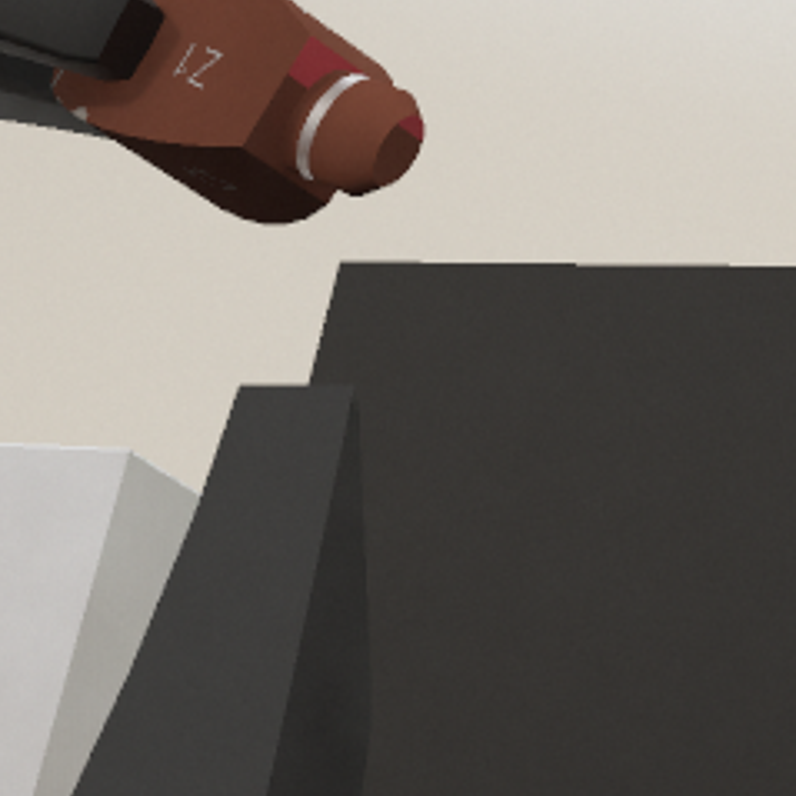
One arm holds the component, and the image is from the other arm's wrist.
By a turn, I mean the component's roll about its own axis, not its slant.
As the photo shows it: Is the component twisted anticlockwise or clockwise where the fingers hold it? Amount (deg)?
Clockwise, 6°
